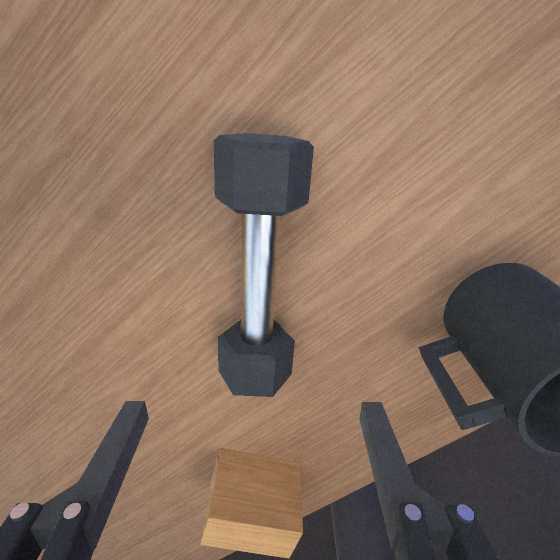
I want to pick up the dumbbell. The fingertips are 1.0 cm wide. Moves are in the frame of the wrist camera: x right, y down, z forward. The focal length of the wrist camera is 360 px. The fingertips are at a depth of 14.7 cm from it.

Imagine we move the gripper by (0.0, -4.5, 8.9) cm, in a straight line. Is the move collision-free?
Yes.

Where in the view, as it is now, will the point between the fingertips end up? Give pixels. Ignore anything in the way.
(263, 292)

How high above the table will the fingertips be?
4.1 cm

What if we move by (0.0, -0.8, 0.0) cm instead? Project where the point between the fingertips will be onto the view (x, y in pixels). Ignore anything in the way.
(253, 390)

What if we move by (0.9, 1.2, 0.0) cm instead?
(277, 439)
